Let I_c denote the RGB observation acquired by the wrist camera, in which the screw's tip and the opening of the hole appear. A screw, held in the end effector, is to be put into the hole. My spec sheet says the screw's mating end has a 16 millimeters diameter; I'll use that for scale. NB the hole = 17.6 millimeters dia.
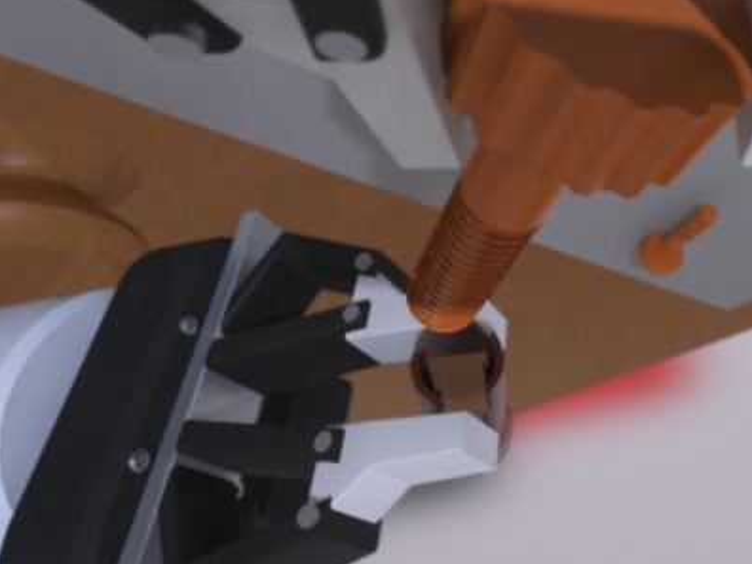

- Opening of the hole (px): (457, 360)
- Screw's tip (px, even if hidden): (443, 297)
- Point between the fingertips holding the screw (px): (598, 105)
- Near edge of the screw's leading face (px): (448, 331)
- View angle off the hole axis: 22 degrees
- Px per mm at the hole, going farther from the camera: 4.2
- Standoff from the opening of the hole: 22.4 mm
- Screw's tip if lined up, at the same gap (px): (449, 319)
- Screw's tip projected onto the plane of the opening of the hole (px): (451, 340)

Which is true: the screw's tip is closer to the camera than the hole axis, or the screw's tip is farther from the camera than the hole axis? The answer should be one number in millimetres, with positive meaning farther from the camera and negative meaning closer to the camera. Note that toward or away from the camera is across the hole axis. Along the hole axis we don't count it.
5.1

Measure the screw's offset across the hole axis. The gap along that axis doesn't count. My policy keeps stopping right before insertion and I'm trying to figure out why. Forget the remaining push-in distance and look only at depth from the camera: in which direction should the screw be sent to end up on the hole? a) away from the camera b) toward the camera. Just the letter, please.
b

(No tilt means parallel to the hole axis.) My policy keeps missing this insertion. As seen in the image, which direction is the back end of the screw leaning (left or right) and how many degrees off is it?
Right, 19 degrees
